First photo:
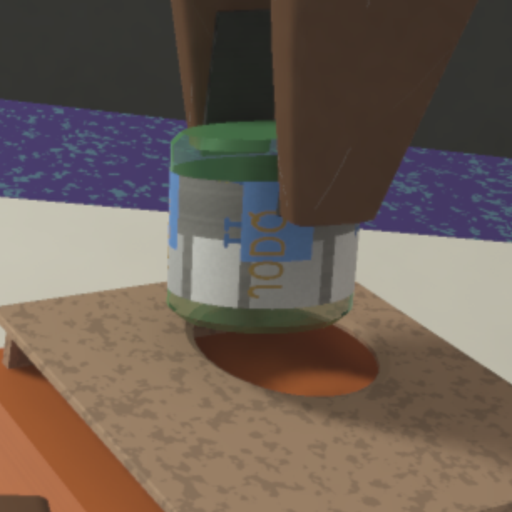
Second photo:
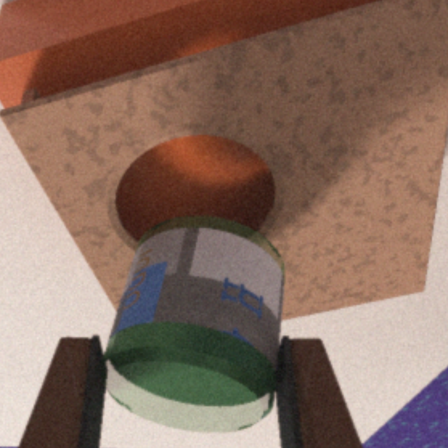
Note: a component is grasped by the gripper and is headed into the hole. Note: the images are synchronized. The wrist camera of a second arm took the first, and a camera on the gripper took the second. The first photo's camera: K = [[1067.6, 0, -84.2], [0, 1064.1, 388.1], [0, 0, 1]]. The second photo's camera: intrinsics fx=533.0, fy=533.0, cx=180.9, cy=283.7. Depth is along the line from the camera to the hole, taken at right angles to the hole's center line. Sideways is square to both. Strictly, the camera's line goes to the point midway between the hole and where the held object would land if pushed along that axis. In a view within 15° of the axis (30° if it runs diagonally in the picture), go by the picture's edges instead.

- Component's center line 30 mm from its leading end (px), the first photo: [264, 169]
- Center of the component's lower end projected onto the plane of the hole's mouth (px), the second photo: [206, 235]
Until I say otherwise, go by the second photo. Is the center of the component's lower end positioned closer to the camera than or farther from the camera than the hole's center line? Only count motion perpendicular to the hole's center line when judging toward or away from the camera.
Farther
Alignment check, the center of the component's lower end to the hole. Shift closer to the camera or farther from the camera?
Closer
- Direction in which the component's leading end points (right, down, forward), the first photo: [0.05, 0.94, 0.33]
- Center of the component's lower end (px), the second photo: [210, 262]
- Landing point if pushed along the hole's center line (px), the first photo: [246, 350]
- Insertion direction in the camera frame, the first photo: [-0.05, 0.84, 0.55]
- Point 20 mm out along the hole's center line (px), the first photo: [308, 261]
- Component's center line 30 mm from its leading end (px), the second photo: [189, 367]
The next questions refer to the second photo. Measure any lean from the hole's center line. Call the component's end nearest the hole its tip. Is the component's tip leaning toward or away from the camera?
It's leaning toward the camera.
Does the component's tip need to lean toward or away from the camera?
It needs to lean away from the camera.
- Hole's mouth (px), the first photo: [285, 342]
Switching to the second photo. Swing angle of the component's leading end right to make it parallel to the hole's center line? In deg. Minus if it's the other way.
-15
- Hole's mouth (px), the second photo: [196, 206]
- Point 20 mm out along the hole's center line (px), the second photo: [203, 265]
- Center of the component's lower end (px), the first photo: [256, 311]
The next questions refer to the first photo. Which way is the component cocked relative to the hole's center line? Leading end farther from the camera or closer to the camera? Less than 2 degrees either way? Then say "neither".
Closer
